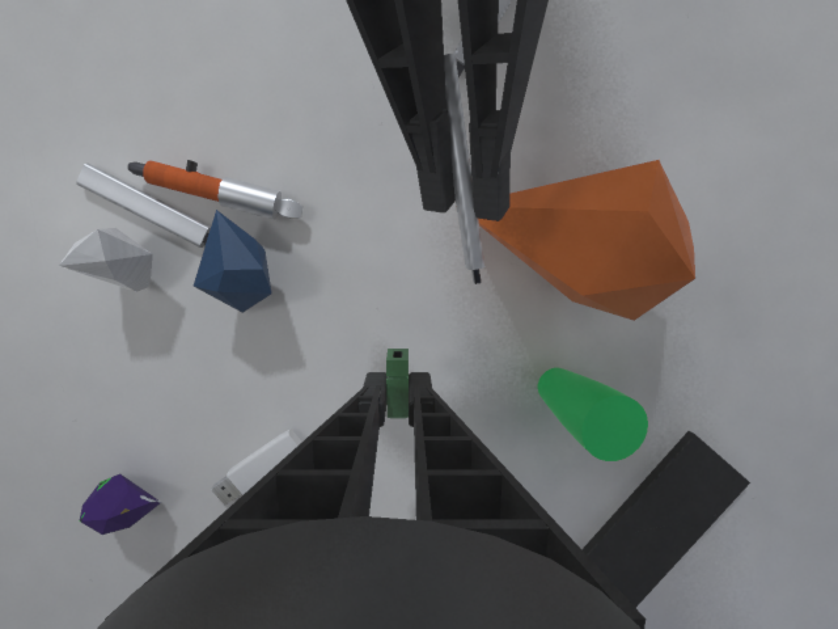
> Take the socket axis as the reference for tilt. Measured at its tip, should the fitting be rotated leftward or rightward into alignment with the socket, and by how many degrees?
Leftward, 11°
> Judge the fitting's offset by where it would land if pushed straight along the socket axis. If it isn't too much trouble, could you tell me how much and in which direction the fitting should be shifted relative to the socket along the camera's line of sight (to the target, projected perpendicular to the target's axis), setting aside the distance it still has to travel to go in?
7.6 mm away from the camera
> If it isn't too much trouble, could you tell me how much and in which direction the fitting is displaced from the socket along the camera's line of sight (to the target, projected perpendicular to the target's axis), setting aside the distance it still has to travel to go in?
7.6 mm toward the camera
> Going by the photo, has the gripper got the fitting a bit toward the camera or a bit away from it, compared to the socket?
A bit toward the camera, 7.6 mm.
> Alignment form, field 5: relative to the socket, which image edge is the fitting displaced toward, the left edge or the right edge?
Right edge
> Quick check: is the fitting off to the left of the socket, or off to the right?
It's off to the right.
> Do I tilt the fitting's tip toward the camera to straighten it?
No.
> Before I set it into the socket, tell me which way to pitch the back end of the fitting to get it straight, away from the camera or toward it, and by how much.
Toward the camera by 3°
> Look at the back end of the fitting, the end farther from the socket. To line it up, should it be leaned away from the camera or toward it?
Toward it
